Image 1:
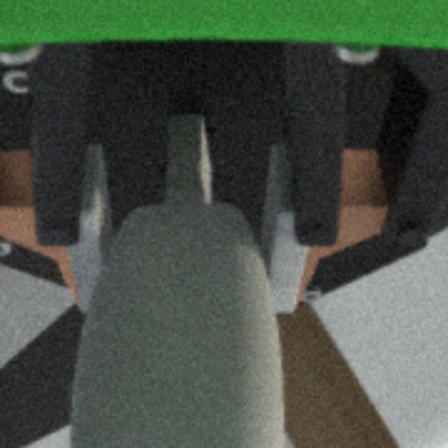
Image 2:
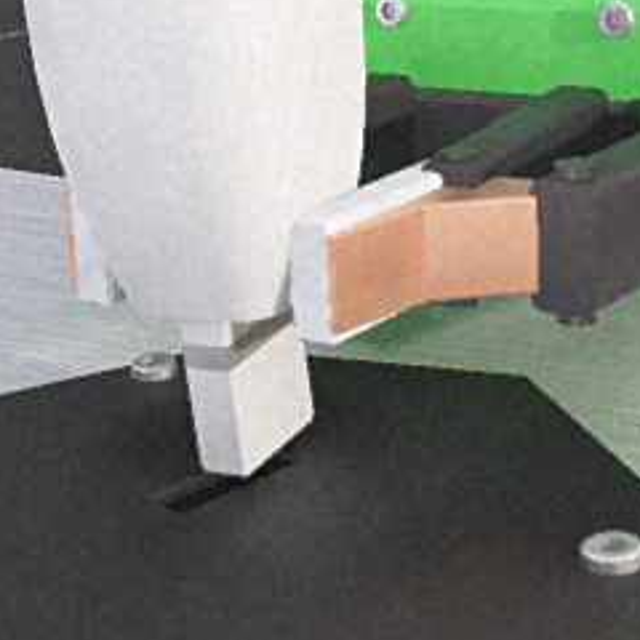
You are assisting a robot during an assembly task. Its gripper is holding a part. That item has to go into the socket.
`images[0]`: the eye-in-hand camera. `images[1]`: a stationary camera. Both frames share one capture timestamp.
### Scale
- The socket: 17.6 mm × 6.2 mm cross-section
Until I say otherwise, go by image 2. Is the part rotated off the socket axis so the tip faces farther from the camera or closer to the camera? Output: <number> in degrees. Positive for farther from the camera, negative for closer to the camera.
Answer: 0

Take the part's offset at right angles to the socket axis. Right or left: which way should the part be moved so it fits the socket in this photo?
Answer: left

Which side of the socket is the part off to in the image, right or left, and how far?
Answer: Right, 4.8 mm

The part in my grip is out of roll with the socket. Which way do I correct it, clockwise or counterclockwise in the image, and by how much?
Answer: Clockwise, by 23°.

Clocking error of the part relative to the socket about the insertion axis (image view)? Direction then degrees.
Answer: CCW 23 deg

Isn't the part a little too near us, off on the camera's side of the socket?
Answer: No

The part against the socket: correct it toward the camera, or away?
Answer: toward the camera

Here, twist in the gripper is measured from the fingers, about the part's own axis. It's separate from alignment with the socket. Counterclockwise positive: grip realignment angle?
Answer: -7°

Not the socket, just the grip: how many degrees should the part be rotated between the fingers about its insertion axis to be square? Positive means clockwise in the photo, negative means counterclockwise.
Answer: 7°

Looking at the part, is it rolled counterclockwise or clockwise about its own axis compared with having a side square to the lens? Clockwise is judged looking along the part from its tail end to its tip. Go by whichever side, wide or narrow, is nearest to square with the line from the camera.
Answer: Clockwise
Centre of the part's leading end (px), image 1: [191, 142]
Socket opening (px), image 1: [186, 152]
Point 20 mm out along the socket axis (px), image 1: [183, 236]
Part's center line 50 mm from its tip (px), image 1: [184, 385]
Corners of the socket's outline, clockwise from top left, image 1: [182, 123], [213, 129], [189, 179], [160, 174]
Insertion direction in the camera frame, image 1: [0.03, -0.89, 0.45]
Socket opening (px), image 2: [224, 478]
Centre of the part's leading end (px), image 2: [259, 444]
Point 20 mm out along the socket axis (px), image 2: [201, 329]
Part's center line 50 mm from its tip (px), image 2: [201, 60]
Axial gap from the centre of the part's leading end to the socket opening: 2.0 mm
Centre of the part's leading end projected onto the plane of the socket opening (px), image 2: [261, 459]
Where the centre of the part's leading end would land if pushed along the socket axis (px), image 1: [191, 134]

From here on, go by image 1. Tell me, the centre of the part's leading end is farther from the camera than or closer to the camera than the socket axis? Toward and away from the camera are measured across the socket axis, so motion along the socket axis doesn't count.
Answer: Closer

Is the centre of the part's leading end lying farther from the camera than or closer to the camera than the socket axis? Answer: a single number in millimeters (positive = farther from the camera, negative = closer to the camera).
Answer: -6.1
